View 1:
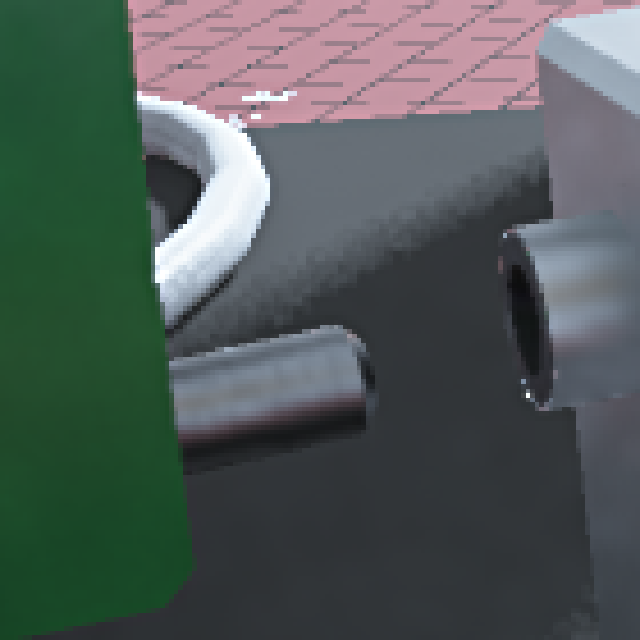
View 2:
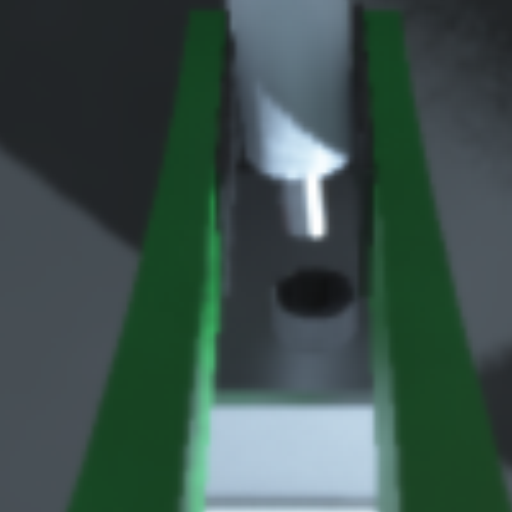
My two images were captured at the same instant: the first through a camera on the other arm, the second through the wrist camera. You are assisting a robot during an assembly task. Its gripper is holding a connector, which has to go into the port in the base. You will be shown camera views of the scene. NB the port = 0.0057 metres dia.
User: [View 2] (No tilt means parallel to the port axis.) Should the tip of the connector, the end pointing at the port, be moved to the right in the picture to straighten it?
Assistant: No

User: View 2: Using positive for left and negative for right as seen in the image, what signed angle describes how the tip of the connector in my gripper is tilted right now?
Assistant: -4.4°

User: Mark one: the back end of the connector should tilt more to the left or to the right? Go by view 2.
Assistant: right

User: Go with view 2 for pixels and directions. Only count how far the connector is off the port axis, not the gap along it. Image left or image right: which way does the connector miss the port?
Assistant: Image left

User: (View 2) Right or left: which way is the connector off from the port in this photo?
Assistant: It's off to the left.

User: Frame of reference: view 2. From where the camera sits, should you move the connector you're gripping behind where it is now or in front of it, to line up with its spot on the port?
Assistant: In front

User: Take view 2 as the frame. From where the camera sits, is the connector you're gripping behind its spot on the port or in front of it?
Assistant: Behind
